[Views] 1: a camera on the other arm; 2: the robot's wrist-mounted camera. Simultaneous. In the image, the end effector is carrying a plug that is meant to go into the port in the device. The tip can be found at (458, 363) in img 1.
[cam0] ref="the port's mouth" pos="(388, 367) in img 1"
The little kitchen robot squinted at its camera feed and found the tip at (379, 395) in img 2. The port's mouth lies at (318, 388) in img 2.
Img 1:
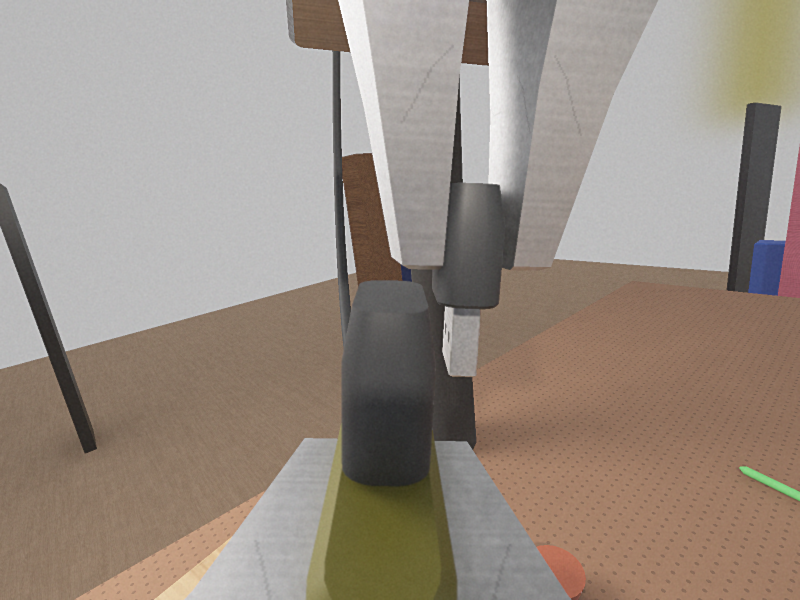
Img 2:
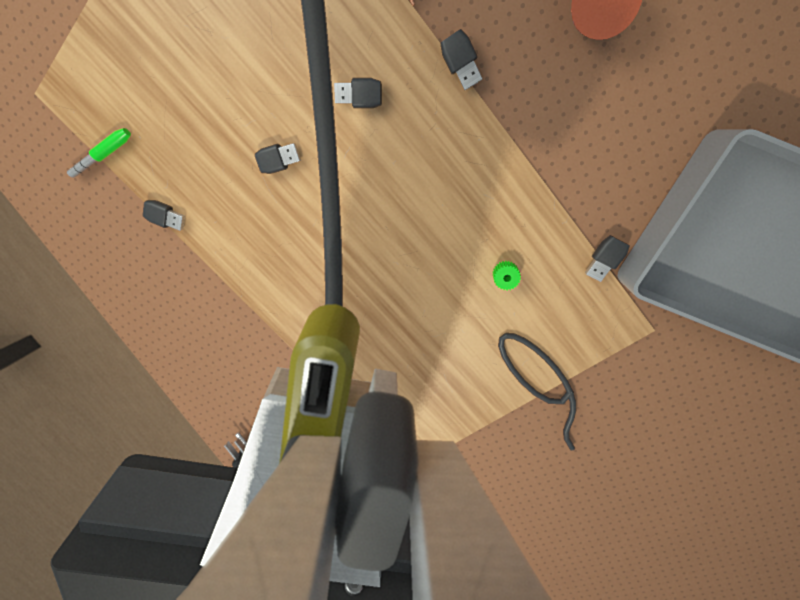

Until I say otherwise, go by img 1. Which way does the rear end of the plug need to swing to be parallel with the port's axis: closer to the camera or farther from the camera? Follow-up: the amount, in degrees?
closer, 3°
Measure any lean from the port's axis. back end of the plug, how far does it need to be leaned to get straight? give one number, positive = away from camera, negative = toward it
-3°
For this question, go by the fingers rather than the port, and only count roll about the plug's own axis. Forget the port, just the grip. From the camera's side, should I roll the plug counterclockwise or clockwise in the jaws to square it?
counterclockwise
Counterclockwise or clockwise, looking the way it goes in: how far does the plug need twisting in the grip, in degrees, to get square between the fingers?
counterclockwise, 10 degrees
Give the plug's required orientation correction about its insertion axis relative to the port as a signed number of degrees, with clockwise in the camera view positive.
-2°
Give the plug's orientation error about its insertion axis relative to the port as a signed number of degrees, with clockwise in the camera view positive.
2°
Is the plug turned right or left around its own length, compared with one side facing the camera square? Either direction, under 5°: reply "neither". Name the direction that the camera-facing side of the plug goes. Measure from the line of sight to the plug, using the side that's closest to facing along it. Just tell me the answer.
right
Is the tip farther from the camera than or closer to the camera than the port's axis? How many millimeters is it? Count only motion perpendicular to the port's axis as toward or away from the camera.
farther, 2.3 mm
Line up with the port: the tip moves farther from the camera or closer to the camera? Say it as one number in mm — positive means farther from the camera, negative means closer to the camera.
-2.3
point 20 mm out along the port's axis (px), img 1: (391, 253)
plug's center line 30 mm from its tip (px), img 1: (469, 189)
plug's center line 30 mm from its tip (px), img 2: (373, 526)
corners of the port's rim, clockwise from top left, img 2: (309, 360), (334, 364), (326, 415), (302, 411)
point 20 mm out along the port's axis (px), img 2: (295, 467)
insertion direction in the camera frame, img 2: [0.00, -0.39, 0.92]
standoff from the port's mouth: 0.5 mm
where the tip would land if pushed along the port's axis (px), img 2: (379, 394)
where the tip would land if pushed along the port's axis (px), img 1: (457, 366)
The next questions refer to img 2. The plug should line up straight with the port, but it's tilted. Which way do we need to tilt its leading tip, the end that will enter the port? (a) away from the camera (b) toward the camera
b
